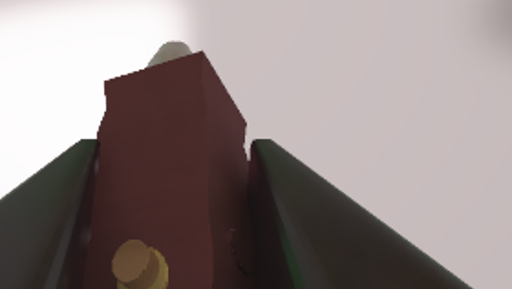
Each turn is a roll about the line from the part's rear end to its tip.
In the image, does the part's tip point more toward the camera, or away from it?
away

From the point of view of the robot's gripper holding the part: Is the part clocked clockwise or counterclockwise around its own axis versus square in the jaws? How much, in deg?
counterclockwise, 24 degrees
